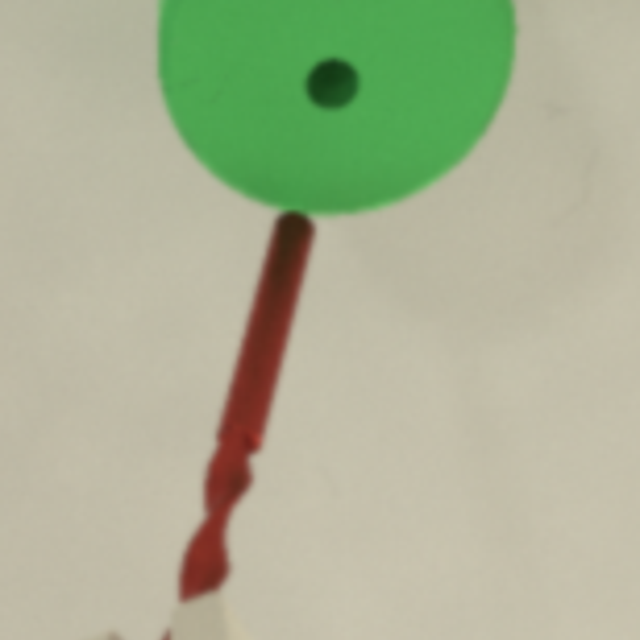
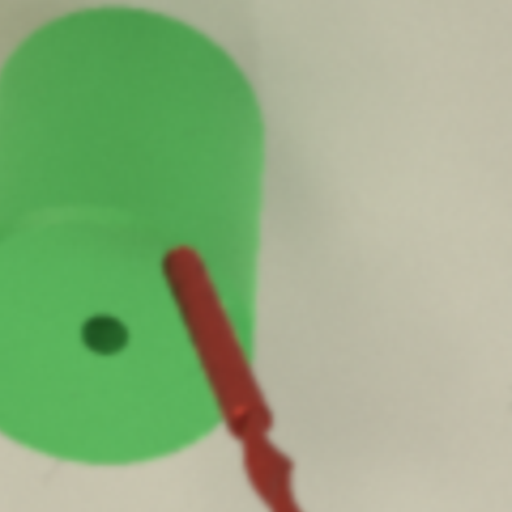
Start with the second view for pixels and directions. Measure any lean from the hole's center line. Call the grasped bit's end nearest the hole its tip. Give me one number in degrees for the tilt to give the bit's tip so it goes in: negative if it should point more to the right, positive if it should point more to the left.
-15°
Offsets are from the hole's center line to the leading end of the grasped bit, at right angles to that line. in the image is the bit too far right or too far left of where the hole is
too far right
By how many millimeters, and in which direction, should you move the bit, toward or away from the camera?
10 mm away from the camera
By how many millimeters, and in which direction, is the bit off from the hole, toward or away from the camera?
10 mm toward the camera
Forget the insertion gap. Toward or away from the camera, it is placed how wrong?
Too much toward the camera
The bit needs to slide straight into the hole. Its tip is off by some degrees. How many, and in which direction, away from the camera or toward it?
6 degrees, away from the camera.
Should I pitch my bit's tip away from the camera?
No.
